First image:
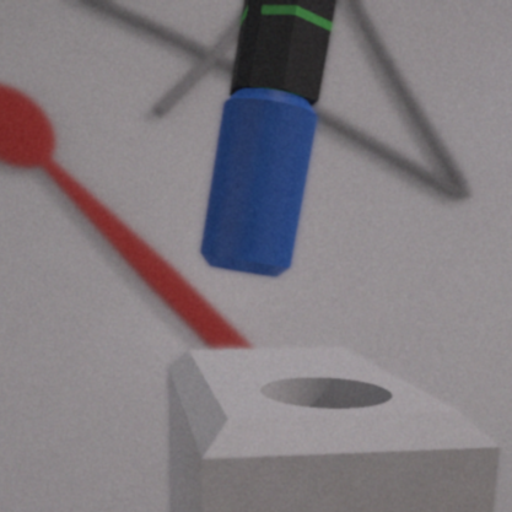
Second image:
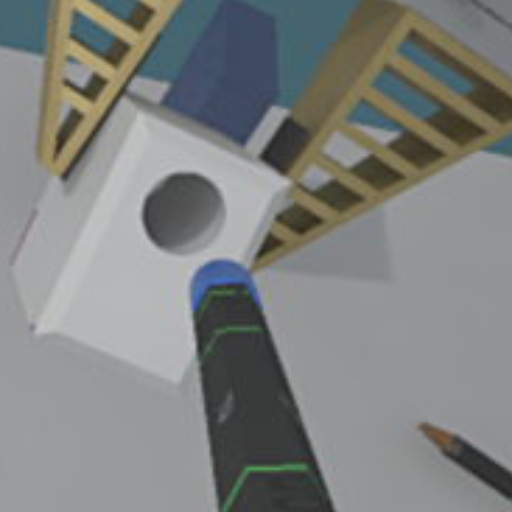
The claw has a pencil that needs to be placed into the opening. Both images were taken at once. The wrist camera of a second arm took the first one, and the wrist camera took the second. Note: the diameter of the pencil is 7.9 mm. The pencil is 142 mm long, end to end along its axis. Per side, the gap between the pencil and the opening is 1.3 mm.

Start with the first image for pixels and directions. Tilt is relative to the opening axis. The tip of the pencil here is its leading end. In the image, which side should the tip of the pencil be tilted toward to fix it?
Right

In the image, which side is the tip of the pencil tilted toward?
Left

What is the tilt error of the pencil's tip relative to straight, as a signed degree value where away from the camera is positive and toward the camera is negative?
-3°

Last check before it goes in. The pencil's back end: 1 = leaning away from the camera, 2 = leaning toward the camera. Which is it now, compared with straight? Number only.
1

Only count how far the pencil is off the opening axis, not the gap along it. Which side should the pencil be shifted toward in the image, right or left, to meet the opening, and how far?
Right, 7 mm

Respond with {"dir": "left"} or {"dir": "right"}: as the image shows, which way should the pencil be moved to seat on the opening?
{"dir": "right"}

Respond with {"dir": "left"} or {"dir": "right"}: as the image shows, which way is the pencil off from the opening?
{"dir": "left"}

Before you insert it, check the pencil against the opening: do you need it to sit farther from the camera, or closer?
Closer
